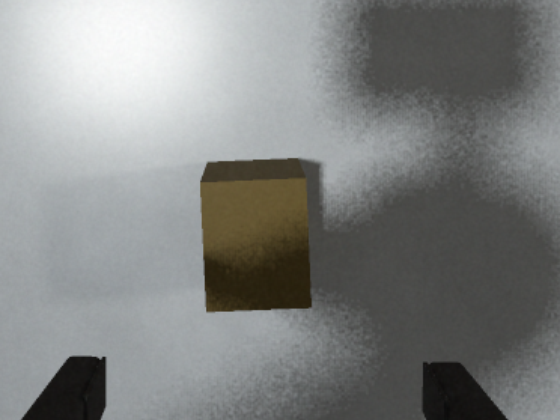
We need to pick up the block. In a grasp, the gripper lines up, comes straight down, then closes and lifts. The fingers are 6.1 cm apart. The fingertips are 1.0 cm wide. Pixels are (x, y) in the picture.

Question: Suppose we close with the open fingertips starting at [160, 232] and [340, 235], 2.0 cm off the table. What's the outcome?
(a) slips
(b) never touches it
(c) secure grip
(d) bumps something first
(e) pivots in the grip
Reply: c
